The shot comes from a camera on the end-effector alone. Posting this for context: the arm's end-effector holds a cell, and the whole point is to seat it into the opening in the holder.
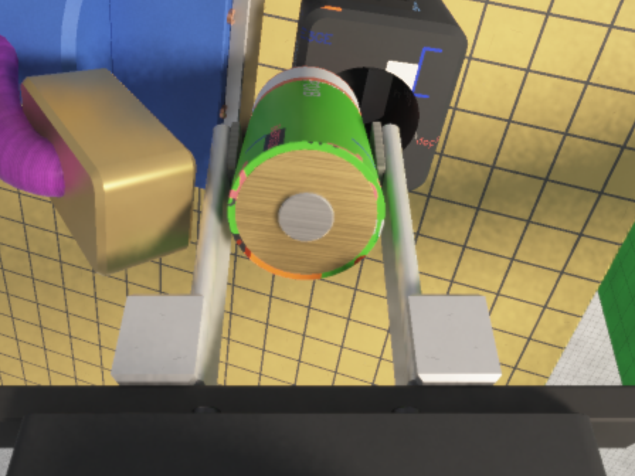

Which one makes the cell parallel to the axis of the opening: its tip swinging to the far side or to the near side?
near side
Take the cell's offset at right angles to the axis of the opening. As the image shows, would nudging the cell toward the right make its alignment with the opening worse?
No
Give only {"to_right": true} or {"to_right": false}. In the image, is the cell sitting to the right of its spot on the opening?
{"to_right": false}
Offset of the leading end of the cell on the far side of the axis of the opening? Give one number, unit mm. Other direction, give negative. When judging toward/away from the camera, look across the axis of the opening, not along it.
-4
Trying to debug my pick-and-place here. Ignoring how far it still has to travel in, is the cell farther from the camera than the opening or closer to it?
Closer
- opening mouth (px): (362, 119)
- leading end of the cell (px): (306, 118)
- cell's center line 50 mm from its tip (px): (306, 191)
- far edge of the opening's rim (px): (364, 167)
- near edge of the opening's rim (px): (359, 67)
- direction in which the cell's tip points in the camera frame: [0.00, -0.40, 0.92]
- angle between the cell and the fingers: 27°
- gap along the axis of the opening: 3 mm
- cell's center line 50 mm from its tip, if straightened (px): (305, 218)
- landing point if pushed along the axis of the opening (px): (306, 114)
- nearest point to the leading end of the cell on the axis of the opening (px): (363, 124)
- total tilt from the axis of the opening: 8°
